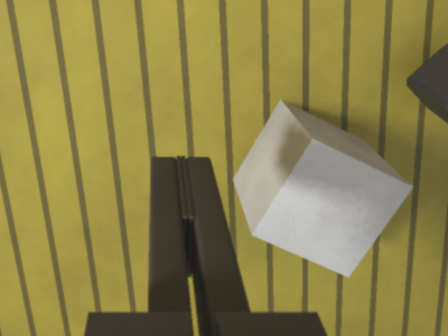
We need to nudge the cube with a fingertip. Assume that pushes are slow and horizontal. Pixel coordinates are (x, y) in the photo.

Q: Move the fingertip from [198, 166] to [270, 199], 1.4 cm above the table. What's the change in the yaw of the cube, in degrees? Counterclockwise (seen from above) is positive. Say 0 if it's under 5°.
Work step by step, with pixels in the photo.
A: In the photo, it goes mostly right.
The center of mass is at [312, 182]. Projected to the push's height, it's at [304, 170].
The push's line passes below the center of mass.
Pushing right, below the center of mass, turns it counterclockwise.
Answer: 36
